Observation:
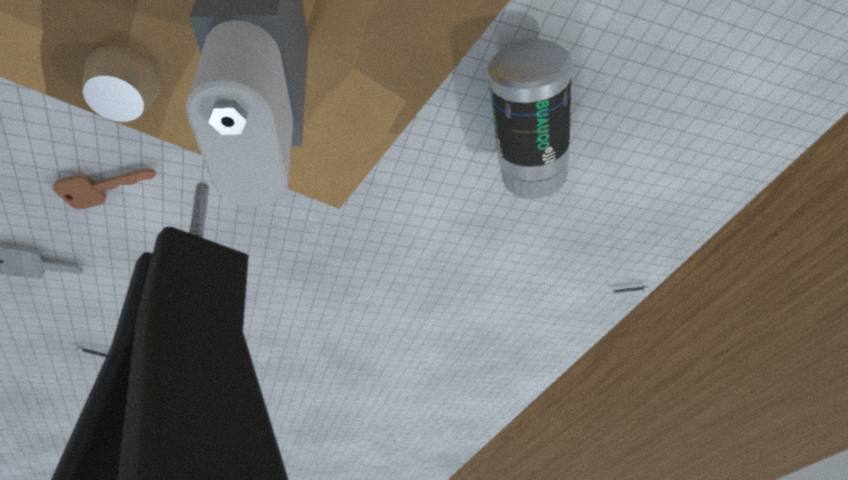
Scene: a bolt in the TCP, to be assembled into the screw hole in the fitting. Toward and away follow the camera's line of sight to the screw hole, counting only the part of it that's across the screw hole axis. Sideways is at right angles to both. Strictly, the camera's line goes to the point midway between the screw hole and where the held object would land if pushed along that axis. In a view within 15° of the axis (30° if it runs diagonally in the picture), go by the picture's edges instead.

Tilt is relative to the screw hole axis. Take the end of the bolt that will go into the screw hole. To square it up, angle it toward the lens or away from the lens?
Toward the lens
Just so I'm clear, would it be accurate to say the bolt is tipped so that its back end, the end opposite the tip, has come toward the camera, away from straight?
Yes
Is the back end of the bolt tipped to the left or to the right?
right
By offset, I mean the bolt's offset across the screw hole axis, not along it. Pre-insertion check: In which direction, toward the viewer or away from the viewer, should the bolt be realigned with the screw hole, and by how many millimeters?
Toward the viewer, 1.6 mm
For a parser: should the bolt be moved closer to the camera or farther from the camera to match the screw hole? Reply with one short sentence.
It should be moved closer to the camera.
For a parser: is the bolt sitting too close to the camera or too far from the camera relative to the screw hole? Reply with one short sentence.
It is too far from the camera.
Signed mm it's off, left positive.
2.4 mm
